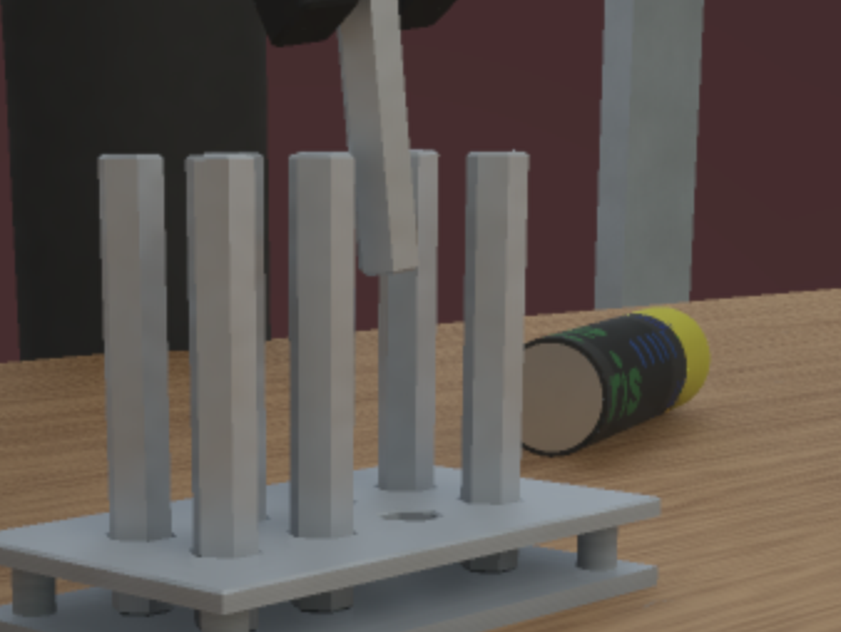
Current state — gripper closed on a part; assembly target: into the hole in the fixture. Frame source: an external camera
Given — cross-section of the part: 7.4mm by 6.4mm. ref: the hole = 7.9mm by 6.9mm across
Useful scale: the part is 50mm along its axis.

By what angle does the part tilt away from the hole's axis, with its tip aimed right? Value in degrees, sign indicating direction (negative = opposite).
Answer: 5
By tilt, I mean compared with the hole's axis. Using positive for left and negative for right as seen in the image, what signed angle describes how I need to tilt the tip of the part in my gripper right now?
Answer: 5°
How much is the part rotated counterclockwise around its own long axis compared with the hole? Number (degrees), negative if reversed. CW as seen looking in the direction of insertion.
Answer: -10
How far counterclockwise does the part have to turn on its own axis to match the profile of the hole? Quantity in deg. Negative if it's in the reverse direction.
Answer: 10
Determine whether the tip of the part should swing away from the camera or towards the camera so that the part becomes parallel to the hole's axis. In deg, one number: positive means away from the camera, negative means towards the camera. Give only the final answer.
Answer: -5
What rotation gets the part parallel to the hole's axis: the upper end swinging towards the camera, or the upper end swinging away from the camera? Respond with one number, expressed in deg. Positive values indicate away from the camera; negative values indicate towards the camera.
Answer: 5
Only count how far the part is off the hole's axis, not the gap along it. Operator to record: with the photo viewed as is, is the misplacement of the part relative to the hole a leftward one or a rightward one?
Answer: Leftward
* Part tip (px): (389, 271)
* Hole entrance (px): (409, 515)
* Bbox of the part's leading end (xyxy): [363, 266, 414, 275]
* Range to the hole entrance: 24.5 cm
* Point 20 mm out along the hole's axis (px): (411, 344)
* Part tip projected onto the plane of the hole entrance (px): (387, 520)
